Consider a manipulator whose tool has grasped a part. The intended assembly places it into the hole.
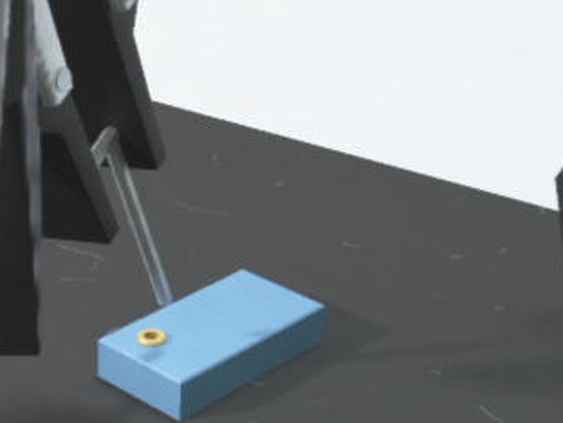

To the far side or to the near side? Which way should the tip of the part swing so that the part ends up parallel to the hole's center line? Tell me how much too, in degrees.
near side, 14°
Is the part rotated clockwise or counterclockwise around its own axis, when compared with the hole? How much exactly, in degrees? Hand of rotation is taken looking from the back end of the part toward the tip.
Hard to tell from this view: probably between 13° clockwise and 45° counterclockwise. I'd look again from closer, or from another side.
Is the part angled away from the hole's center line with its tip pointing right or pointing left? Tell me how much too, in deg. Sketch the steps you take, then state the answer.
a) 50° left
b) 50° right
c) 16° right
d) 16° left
Tip at (165, 301)
30 mm back along its center line: (131, 203)
If it were straight, that would be at (169, 183)
The difference has a component of 37.2 px left
At about 4.54 px/mm, that's 37.2 / 4.54 = 8.2 mm
Its back end leans asin(8.2 / 30) = 16° that way, so its tip points right
Answer: c
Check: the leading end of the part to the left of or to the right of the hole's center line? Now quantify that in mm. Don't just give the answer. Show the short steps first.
Tip at (165, 301), hole at (151, 335)
Gap along the axis ≈ 11.2 mm
Pushed straight in, it lands at (164, 342)
Its miss has a component of 13.2 px right
Scale that way ≈ 4.17 px/mm
Offset = 13.2 / 4.17 = 3.2 mm
Answer: right, 3.2 mm
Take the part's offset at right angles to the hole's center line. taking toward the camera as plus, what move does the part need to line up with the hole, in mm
-3.3 mm
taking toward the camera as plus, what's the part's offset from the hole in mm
+3.3 mm
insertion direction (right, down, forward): [0.01, 0.84, 0.55]
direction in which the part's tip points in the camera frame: [0.30, 0.66, 0.68]
